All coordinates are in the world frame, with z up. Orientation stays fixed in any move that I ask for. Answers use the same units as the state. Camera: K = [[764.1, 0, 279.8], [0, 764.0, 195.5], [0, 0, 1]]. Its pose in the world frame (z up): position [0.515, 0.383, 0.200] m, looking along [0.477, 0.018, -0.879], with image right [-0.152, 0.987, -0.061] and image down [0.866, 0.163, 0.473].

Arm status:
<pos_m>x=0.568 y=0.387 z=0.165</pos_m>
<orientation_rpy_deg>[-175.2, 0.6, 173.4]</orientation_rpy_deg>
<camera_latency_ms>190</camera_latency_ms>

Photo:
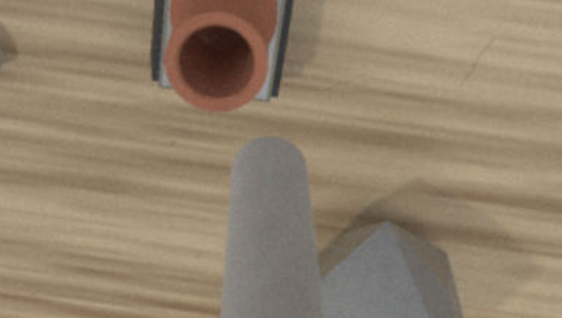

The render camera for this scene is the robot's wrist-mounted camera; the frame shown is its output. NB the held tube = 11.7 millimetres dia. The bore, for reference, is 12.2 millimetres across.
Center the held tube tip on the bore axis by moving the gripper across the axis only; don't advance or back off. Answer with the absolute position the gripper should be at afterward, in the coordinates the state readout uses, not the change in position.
x=0.556 y=0.377 z=0.166
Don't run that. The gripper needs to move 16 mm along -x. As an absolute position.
x=0.552 y=0.387 z=0.165
